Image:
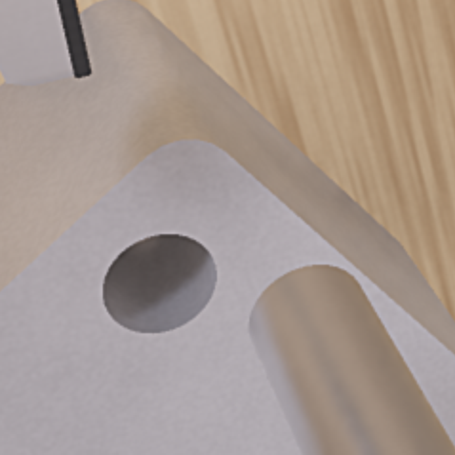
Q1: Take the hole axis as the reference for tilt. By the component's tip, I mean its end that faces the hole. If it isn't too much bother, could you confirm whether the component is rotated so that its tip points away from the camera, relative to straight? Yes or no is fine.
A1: No
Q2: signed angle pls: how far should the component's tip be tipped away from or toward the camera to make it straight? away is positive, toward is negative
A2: +3°
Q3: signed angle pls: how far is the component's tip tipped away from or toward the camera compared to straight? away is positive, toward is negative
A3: -3°
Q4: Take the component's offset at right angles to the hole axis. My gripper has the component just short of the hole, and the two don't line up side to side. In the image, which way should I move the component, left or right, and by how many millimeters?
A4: Left, 12.4 mm
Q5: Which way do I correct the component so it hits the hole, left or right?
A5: left
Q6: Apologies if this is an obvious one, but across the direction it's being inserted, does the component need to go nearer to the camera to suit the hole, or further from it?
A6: further
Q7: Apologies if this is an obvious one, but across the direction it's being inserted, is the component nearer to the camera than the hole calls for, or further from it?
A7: nearer
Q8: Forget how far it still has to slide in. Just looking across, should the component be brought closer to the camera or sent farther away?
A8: farther away
